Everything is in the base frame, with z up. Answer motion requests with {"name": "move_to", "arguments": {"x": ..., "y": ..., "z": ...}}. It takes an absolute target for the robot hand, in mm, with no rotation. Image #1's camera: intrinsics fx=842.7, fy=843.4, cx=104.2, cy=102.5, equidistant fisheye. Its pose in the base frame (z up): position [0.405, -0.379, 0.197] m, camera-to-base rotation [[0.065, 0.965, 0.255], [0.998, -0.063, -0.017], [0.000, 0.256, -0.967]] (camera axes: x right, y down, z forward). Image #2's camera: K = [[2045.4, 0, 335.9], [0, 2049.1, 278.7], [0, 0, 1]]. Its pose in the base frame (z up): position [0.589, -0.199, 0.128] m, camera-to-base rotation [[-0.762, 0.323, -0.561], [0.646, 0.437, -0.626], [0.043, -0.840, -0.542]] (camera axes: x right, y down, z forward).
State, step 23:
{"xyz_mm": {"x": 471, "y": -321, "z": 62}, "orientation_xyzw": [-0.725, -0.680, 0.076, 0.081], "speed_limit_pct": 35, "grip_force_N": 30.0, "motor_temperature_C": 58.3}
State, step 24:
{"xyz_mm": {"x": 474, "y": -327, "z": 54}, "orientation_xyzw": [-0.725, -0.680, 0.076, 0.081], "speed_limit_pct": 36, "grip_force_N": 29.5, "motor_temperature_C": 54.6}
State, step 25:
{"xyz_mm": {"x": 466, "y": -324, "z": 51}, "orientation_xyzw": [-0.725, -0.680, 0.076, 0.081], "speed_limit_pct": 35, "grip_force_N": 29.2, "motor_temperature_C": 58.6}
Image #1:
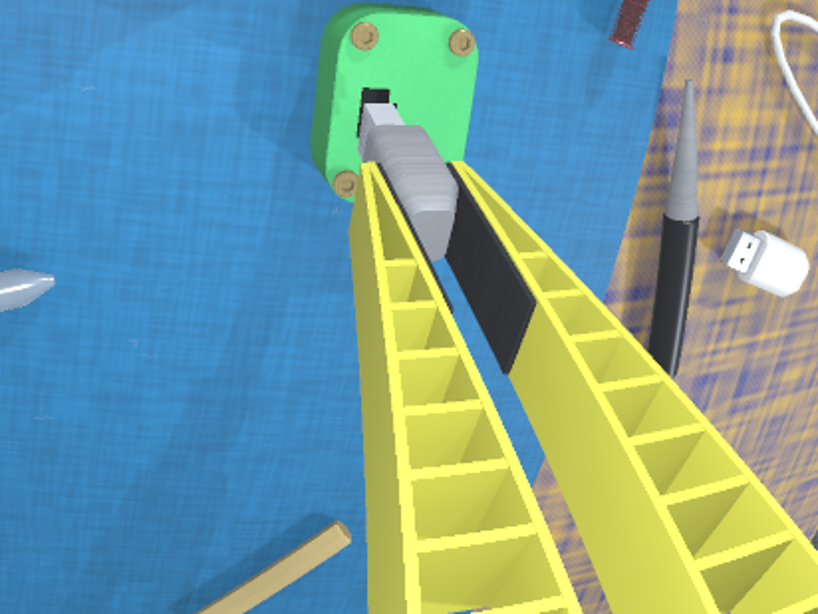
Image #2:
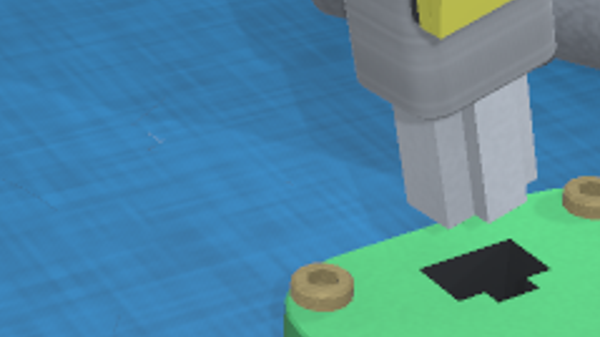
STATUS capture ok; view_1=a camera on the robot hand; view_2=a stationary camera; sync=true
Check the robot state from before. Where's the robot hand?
{"x": 466, "y": -324, "z": 51}

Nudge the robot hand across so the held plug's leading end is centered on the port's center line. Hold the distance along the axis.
{"name": "move_to", "arguments": {"x": 465, "y": -322, "z": 51}}

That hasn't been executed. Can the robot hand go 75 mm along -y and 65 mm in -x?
{"name": "move_to", "arguments": {"x": 401, "y": -399, "z": 51}}

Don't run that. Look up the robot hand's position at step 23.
{"x": 471, "y": -321, "z": 62}

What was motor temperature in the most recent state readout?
58.6 C
